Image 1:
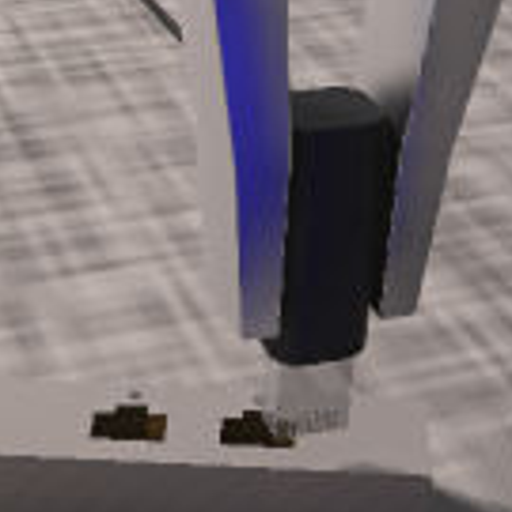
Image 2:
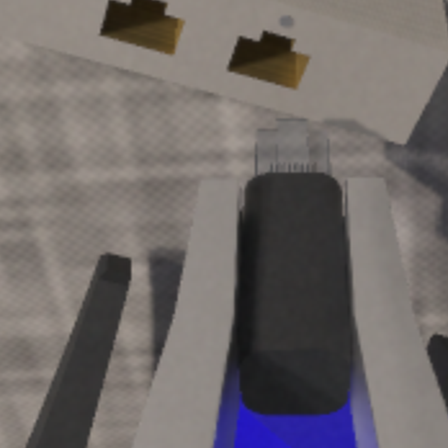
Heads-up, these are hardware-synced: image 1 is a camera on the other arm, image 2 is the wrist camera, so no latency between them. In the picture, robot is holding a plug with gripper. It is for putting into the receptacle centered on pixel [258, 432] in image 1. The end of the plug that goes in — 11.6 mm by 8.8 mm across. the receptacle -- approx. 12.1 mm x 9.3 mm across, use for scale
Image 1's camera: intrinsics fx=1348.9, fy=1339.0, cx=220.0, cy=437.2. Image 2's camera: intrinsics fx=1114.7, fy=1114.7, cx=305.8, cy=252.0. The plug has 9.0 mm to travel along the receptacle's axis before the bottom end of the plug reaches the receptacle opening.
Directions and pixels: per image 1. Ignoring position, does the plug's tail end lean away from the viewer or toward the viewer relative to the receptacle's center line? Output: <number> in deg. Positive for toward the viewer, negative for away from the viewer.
-3
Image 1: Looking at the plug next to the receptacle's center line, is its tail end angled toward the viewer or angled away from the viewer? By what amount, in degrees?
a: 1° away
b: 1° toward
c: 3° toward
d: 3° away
d
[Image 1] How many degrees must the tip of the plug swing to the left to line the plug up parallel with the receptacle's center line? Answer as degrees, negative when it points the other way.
+1
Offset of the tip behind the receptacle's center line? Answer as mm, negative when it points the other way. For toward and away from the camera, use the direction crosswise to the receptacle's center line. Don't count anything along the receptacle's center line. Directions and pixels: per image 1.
-7.8
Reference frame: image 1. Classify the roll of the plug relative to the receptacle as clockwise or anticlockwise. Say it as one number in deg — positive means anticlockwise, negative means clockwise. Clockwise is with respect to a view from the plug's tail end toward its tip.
+19
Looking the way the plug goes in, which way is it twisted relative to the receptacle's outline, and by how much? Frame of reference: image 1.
Counterclockwise, 19°
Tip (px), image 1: [304, 422]
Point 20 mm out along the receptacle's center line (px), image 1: [264, 331]
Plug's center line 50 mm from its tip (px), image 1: [324, 114]
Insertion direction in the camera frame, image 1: [-0.03, 0.77, 0.63]
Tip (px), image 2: [292, 145]
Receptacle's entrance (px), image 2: [268, 63]
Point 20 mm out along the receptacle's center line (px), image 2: [267, 141]
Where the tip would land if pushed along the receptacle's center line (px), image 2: [292, 112]
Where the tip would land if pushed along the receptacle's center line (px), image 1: [300, 467]
